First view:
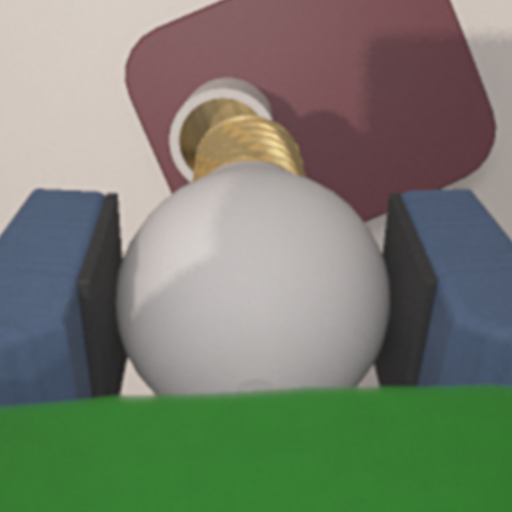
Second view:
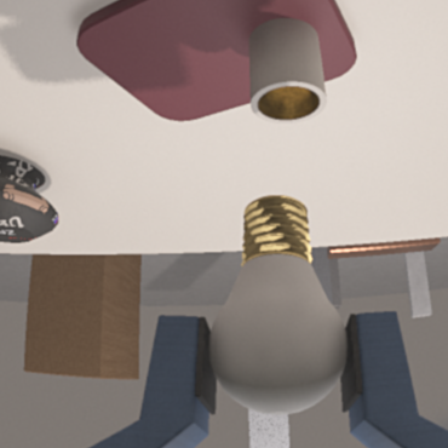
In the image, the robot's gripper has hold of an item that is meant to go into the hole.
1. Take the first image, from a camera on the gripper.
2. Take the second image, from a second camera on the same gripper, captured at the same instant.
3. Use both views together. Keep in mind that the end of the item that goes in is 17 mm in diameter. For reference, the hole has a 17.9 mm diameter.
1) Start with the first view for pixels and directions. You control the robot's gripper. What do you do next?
Tilt the item's rear end 14° up in the image, pivoting on its leading end. Move the item 5.3 mm left and 2.6 mm down in the image. Then push it straight in.
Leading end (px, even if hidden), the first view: [247, 161]
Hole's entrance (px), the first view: [223, 141]
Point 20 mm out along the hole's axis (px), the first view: [217, 162]
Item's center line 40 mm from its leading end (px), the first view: [253, 323]
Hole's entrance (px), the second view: [288, 104]
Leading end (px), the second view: [275, 212]
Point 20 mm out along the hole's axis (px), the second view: [293, 168]
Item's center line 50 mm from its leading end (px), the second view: [278, 409]
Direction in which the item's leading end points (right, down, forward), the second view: [0.00, -0.77, 0.64]
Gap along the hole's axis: 30.9 mm
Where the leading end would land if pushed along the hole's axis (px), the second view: [270, 110]
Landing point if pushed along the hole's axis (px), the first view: [249, 129]
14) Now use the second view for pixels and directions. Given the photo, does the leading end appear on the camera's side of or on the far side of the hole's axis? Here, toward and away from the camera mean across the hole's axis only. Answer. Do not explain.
Far side
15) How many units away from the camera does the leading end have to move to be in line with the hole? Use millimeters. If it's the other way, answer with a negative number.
-2.5
